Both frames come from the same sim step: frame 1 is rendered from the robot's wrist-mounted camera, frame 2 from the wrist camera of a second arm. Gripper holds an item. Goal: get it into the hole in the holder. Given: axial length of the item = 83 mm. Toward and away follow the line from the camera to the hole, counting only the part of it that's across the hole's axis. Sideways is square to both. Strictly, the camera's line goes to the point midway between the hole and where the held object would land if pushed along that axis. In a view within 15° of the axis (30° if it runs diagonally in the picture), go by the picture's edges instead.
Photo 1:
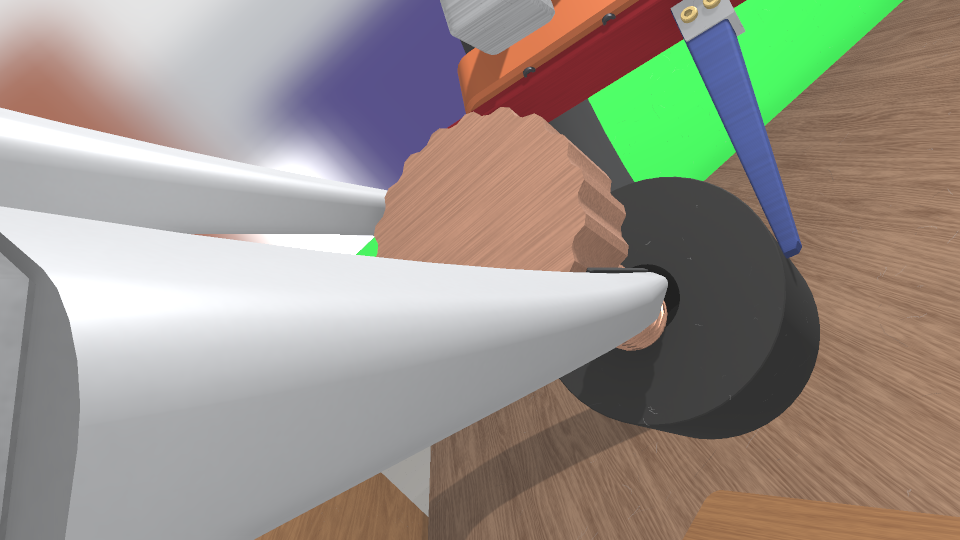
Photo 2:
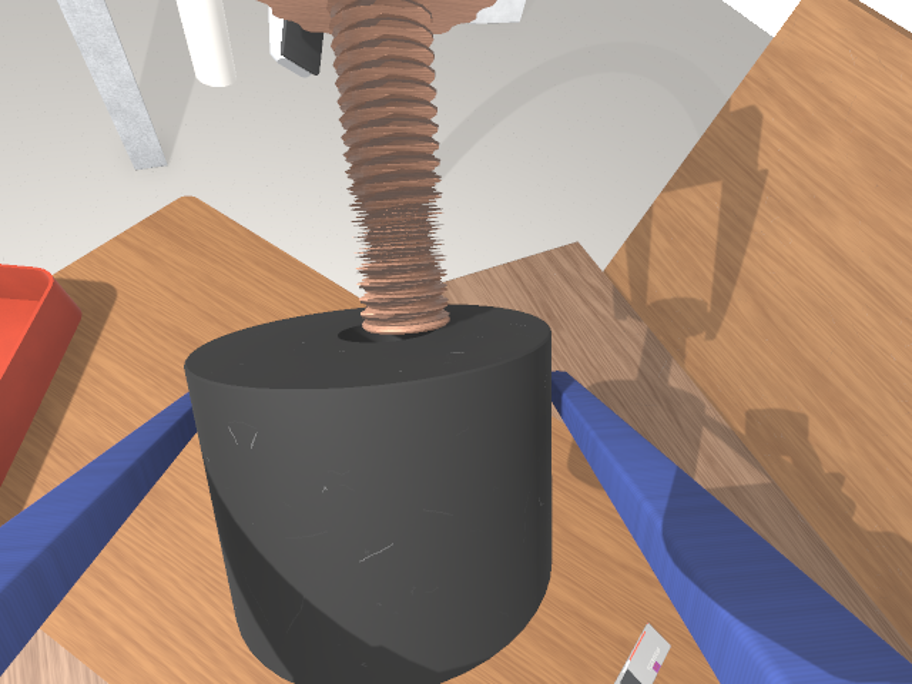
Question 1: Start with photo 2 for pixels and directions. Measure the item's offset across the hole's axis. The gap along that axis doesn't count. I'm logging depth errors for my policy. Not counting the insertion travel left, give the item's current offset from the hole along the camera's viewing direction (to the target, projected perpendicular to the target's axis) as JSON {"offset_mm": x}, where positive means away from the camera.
{"offset_mm": 4}

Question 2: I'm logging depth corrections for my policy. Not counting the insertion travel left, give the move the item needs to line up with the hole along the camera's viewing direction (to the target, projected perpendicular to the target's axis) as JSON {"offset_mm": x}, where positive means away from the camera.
{"offset_mm": -4}

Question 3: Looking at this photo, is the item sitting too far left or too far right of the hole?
It's sitting too far right.

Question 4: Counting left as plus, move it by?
4 mm

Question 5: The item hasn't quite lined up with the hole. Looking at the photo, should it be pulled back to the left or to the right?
It should be pulled back to the left.
